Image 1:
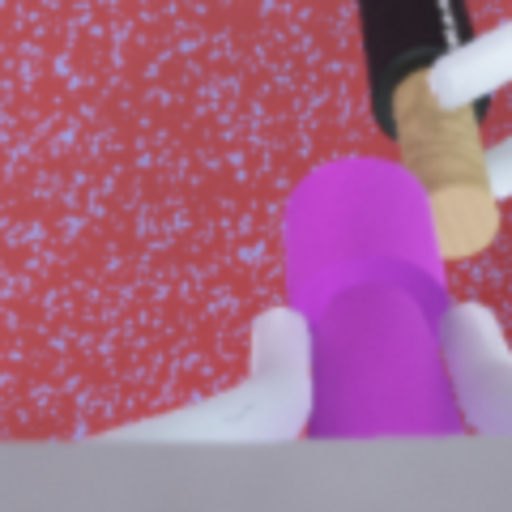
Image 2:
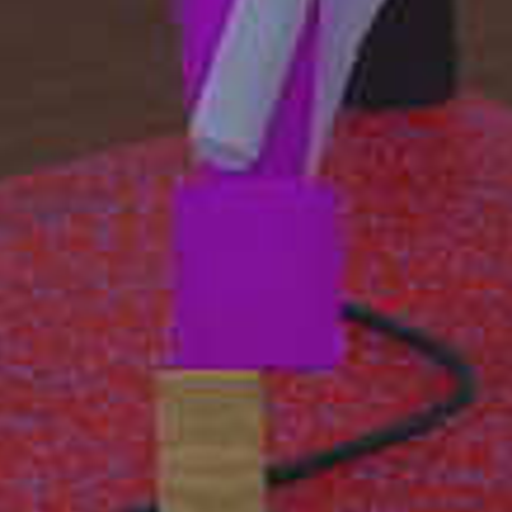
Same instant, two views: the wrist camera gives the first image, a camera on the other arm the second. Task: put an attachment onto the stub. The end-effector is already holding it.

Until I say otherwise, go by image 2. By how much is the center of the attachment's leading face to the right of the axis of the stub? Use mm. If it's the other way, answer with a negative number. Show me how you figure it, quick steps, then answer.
Leading end at (257, 370), stub at (208, 371)
Gap along the axis ≈ 0.3 mm
Pushed straight on, it lands at (257, 374)
Its miss has a component of 49.1 px to the right
Scale that way ≈ 10.38 px/mm
Offset = 49.1 / 10.38 = 4.7 mm
=> +4.7

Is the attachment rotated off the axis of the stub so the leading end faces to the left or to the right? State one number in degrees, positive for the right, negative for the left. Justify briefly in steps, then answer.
Leading end at (257, 370)
20 mm back along its center line: (252, 170)
If it were straight, that would be at (250, 170)
The difference has a component of 1.7 px to the right
At about 9.95 px/mm, that's 1.7 / 9.95 = 0.2 mm
Its back end leans asin(0.2 / 20) = 1° that way, so its leading end points to the left
=> -1

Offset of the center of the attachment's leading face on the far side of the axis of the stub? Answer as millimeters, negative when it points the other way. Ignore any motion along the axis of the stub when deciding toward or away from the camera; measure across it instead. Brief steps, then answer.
Image 2: leading end at (257, 370), stub at (208, 371)
Image 1: leading end at (357, 218), stub at (456, 223)
Let g be the gap along the axis, d the offset away from image 2's camera, and s the offset to the right in image 2
s ≈ 4.7 mm
In image 2 it looks -0.1 mm out along the axis: 1.0 g - 0.04 d = -0.1
In image 1 it looks -10.7 mm across the axis (right is positive): -0.99 d - 0.11 s = -10.7
Solving: g = 0.3 mm, d = 10.3 mm
=> +10.3
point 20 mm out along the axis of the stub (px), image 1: (478, 339)
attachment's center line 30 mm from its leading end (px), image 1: (380, 401)
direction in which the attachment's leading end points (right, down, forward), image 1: [-0.01, -0.57, 0.82]
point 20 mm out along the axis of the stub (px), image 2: (201, 156)
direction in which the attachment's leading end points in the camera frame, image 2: [0.02, 1.00, 0.05]
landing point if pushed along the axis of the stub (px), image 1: (357, 216)

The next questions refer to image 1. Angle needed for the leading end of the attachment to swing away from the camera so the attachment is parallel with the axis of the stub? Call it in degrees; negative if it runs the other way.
-1

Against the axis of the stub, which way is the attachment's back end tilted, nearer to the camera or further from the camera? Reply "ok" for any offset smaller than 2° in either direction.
ok
